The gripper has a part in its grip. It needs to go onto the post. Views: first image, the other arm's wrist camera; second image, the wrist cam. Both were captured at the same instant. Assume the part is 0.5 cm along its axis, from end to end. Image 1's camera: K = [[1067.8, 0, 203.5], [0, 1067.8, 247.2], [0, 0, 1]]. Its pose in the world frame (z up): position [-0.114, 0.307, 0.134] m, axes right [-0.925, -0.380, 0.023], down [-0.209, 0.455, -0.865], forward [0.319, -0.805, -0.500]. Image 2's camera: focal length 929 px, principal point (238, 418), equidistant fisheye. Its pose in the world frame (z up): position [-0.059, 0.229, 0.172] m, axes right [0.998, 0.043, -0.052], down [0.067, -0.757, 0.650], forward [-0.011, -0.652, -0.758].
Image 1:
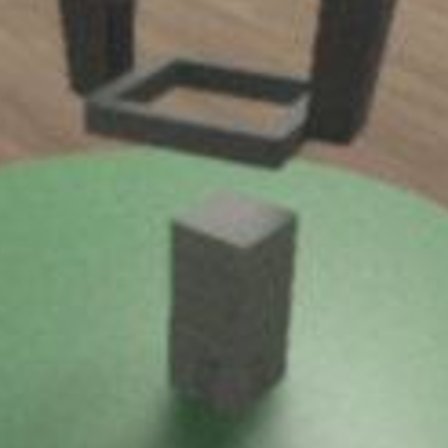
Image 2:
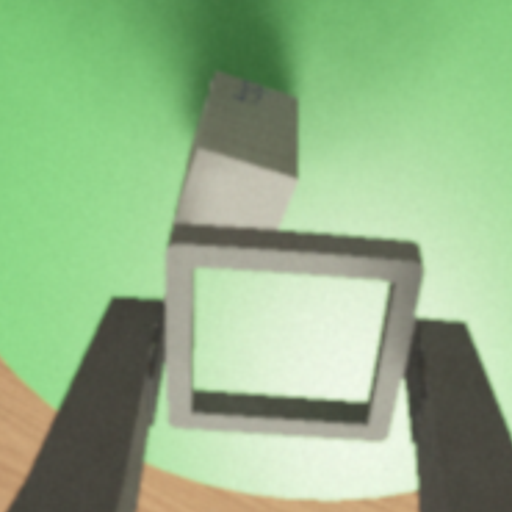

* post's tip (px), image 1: (234, 215)
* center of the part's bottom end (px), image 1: (216, 121)
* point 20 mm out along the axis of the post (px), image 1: (239, 96)
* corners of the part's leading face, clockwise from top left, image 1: (79, 133), (166, 79), (340, 110), (279, 173)
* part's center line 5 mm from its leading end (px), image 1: (218, 92)
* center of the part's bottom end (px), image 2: (287, 327)
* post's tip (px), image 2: (232, 207)
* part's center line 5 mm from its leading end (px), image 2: (286, 350)
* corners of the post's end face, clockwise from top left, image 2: (198, 148), (299, 180), (264, 264), (169, 235)
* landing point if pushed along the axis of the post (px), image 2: (287, 293)
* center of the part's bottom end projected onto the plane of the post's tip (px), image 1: (215, 170)

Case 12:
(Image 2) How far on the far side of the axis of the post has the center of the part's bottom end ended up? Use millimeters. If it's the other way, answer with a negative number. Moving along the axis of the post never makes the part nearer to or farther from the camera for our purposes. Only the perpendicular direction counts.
13.8

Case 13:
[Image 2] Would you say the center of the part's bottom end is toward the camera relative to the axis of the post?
no

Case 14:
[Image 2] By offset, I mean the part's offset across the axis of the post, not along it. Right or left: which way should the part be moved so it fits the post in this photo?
left

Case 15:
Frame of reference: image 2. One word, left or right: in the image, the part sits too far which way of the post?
right

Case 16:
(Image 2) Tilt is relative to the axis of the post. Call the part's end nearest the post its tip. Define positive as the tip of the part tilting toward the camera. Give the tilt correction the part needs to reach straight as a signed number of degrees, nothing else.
-4

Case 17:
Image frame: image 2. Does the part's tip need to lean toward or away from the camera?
It needs to lean away from the camera.

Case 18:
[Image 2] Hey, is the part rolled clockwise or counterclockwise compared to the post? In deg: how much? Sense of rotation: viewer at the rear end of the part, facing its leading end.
counterclockwise, 15°

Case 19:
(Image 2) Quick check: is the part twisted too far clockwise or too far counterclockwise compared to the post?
counterclockwise
